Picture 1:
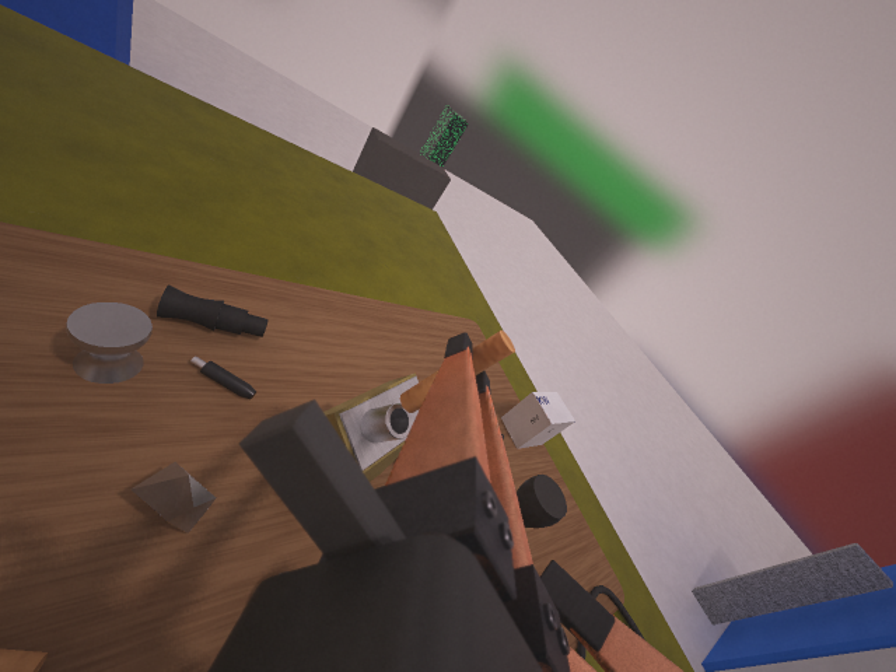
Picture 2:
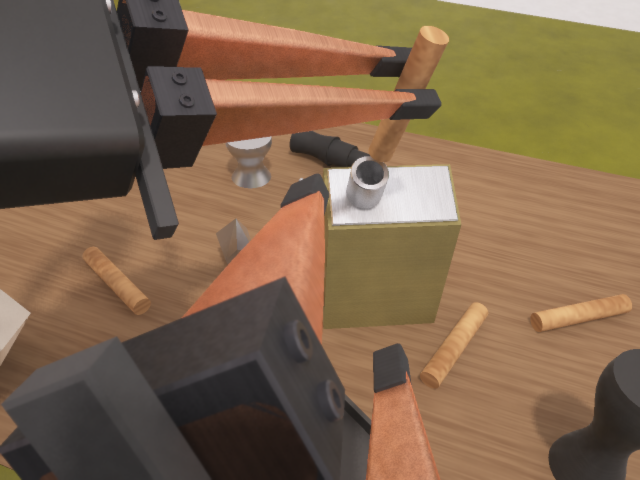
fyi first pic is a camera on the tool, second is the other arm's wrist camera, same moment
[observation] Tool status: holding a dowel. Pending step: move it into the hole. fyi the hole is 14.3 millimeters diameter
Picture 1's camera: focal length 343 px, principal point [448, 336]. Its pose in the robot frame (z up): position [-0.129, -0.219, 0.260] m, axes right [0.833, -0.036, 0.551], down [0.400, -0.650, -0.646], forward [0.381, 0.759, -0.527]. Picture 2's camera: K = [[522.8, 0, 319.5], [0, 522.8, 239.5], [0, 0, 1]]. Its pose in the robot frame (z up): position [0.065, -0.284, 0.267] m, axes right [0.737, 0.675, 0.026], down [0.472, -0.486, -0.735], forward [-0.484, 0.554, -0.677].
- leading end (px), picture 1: [408, 402]
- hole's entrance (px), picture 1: [399, 420]
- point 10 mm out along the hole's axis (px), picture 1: [412, 418]
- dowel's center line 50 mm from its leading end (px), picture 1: [479, 358]
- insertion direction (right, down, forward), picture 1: [-0.77, 0.28, 0.58]
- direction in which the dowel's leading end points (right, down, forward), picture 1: [-0.76, 0.52, 0.39]
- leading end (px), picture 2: [380, 153]
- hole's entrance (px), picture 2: [370, 172]
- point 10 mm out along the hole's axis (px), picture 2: [373, 162]
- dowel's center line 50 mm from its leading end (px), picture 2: [418, 69]
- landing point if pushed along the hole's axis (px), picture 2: [378, 159]
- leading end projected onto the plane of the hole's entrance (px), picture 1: [400, 404]

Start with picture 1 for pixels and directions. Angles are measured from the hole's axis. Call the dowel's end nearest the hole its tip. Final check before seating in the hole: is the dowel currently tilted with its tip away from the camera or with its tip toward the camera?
It is tilted with its tip 8° toward the camera.

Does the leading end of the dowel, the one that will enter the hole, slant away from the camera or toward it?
toward

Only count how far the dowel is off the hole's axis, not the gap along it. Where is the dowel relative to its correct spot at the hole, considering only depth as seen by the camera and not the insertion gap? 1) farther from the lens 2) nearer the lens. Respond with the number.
1

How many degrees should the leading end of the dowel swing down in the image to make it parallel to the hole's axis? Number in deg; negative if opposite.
-16

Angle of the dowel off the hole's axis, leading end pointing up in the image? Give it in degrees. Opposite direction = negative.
-16

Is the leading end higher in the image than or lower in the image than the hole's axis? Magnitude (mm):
higher, 8.6 mm

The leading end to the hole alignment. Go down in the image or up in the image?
down
